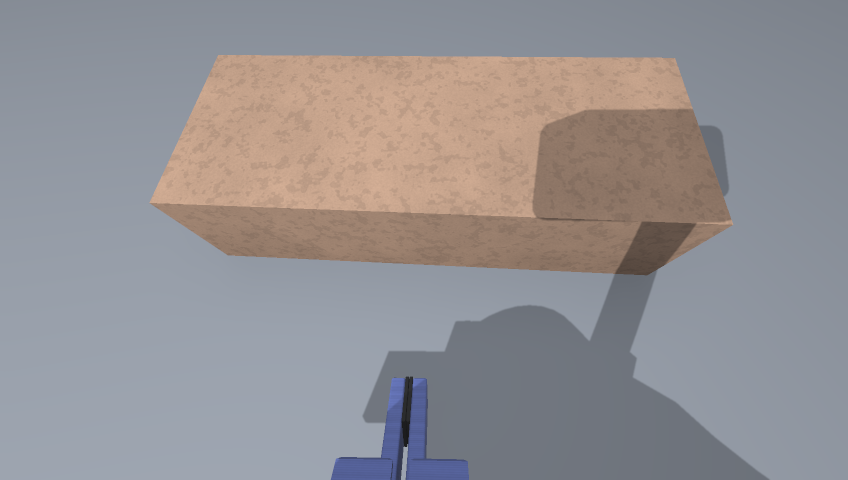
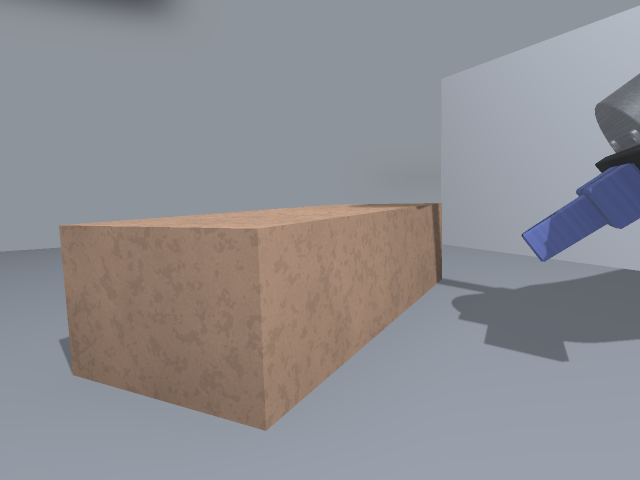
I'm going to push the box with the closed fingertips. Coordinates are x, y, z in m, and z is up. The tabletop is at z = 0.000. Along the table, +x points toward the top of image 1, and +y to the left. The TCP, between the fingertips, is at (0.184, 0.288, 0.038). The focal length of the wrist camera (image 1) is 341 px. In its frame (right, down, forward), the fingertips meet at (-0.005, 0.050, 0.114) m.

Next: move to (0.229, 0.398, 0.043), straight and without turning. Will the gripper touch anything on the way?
No.

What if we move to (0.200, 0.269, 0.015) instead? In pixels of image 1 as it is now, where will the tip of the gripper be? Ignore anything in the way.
(460, 348)

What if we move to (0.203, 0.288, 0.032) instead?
(412, 334)
